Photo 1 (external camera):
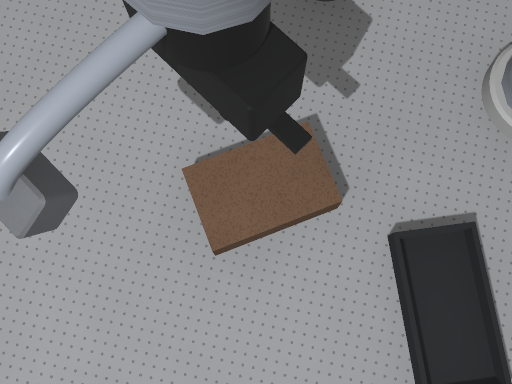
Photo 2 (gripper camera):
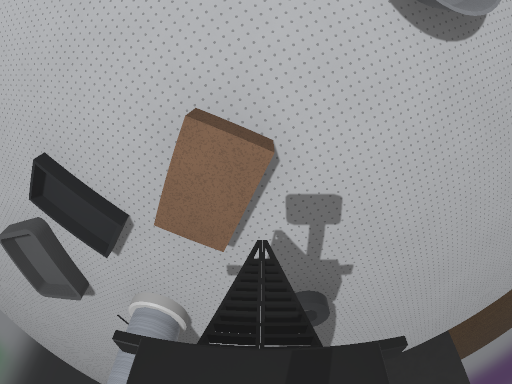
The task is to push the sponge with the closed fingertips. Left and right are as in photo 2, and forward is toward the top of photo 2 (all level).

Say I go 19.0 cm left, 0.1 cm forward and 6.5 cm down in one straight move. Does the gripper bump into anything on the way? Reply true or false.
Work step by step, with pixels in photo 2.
Path of the gripper's tip: (262, 242) to (79, 189)
Height above the table: 7.4 cm to 1.0 cm
After 19.0 cm, a finger hits the tray at (78, 196).
Answer: true
